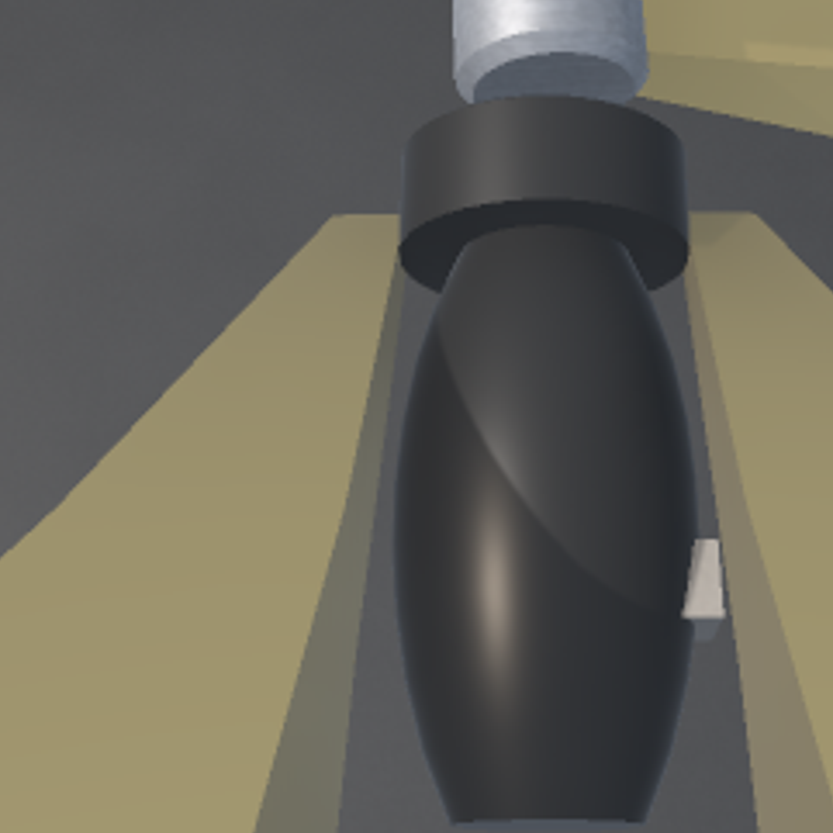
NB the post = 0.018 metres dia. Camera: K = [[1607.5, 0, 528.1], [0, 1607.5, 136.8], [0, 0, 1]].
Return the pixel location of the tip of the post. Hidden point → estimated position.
(553, 92)
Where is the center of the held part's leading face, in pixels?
(543, 159)
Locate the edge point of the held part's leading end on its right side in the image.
(685, 157)
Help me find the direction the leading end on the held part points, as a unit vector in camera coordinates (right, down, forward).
[0.00, -0.90, 0.44]
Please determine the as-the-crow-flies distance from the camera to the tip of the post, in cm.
14.8 cm
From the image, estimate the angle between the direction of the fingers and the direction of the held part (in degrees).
39°
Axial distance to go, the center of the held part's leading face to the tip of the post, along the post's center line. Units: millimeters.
6 mm
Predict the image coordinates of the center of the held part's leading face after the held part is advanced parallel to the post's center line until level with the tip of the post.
(539, 102)
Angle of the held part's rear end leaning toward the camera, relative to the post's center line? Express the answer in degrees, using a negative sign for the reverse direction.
0
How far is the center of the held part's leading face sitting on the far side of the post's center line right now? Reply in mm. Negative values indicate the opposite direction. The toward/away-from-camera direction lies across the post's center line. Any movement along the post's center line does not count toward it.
2
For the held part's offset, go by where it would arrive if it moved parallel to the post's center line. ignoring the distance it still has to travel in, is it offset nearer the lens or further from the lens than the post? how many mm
further from the lens, 2 mm
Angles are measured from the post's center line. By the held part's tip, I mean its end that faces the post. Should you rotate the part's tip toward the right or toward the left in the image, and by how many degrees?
Toward the left, 3°
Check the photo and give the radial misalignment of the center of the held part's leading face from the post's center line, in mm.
2 mm
